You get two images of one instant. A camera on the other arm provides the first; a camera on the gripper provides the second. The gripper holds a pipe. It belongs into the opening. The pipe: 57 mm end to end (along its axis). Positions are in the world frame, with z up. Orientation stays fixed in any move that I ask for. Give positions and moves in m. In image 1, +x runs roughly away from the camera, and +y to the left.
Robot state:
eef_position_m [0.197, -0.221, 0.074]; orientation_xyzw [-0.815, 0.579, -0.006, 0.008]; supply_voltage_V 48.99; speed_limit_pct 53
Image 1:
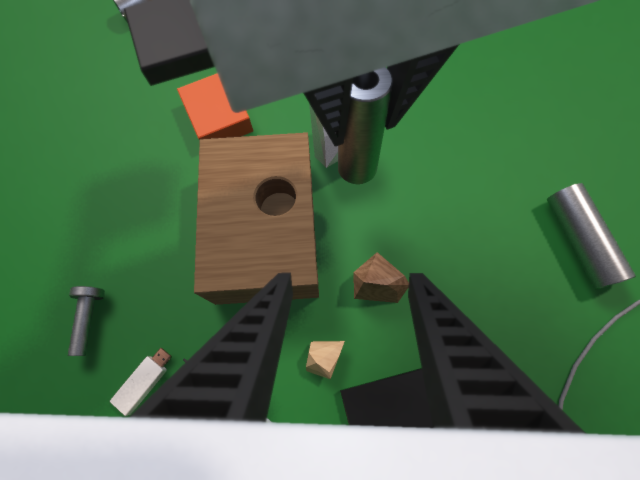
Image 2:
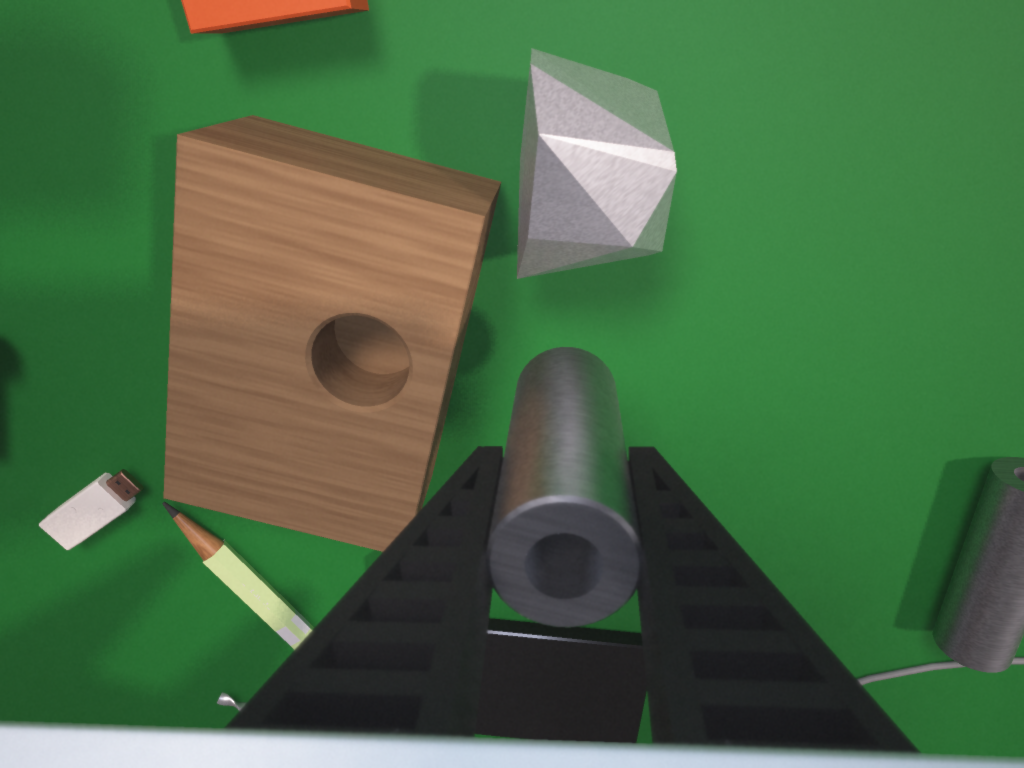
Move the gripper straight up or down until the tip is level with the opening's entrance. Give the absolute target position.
[0.197, -0.221, 0.066]
